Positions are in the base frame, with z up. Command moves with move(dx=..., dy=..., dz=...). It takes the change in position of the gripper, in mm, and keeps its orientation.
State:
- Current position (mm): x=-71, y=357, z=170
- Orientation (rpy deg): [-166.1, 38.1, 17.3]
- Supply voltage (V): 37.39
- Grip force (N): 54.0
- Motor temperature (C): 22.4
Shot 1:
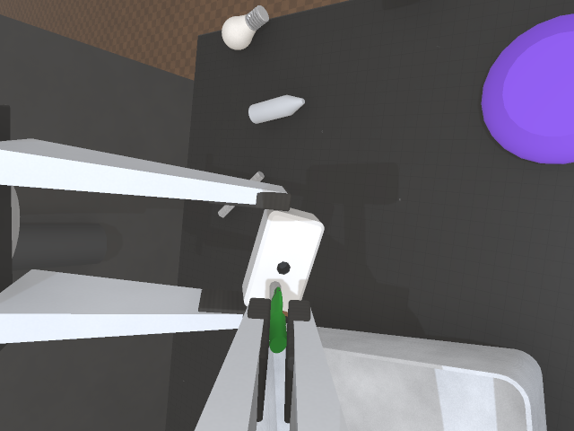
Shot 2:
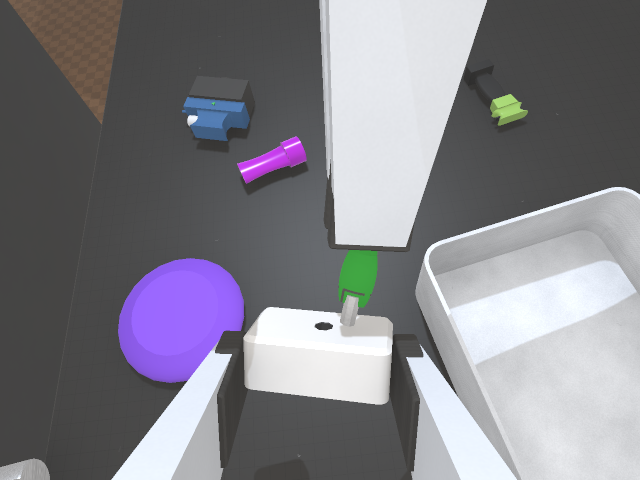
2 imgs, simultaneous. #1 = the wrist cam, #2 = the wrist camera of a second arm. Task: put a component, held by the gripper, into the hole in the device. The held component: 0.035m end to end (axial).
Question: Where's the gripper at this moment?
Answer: x=-71, y=357, z=170

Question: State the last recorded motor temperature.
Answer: 22.4 C
